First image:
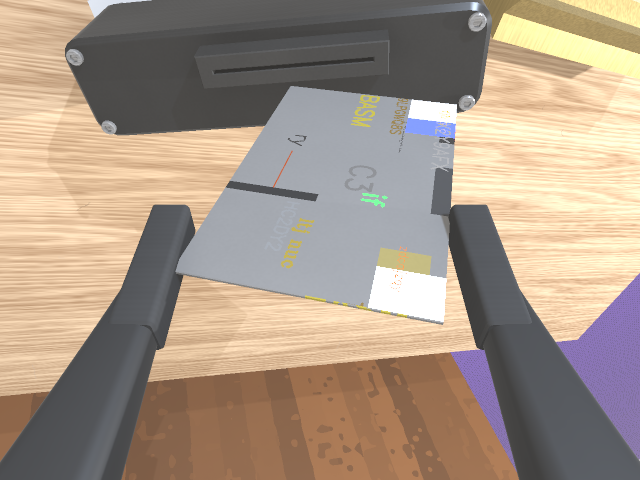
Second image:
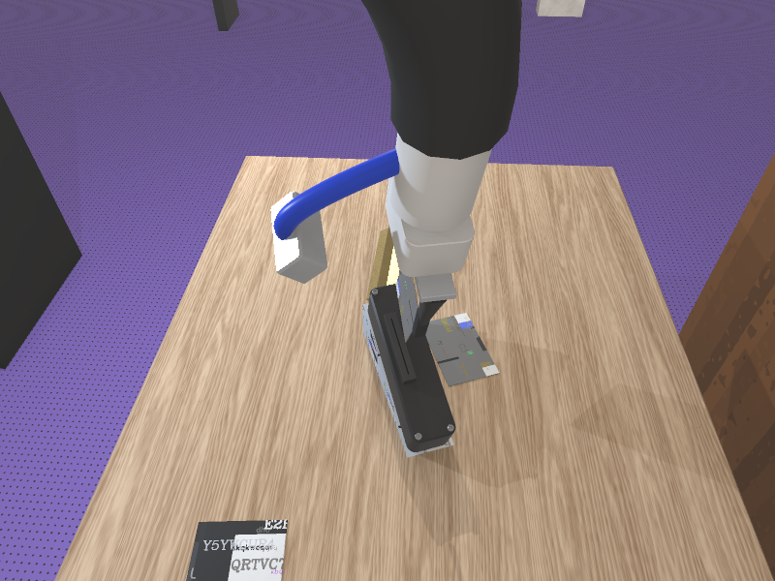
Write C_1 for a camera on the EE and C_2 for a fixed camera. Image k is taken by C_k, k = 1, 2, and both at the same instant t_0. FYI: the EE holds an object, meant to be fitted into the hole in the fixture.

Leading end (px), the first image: (371, 96)
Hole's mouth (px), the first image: (291, 66)
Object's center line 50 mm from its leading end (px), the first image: (339, 187)
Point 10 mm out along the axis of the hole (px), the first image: (288, 80)
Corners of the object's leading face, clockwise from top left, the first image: (295, 86), (452, 103), (451, 106), (295, 88)
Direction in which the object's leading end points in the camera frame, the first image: [0.24, -0.67, 0.70]
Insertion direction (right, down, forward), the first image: [0.05, -0.71, 0.70]
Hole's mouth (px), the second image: (400, 345)
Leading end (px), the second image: (400, 312)
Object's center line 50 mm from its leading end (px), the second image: (407, 296)
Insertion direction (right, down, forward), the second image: [-0.08, 0.47, 0.88]
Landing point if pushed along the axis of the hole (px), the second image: (399, 317)
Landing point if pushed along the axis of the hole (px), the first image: (370, 80)

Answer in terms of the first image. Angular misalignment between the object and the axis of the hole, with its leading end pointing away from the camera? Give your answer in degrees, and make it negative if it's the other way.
1

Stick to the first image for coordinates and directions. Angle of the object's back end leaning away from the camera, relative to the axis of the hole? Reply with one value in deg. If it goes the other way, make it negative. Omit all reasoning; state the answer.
-1

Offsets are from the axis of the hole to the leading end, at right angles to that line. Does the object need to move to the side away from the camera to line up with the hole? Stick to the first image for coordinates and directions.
No

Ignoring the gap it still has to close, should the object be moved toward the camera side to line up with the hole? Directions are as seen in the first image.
Yes

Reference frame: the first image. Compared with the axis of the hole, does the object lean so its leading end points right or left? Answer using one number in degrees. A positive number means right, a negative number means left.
11

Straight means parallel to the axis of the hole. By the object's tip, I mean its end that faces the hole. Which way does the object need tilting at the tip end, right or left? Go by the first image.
Left

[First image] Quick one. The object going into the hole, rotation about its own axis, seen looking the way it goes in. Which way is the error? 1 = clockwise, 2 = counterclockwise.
1

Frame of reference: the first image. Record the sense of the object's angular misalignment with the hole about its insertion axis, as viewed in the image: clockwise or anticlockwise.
clockwise
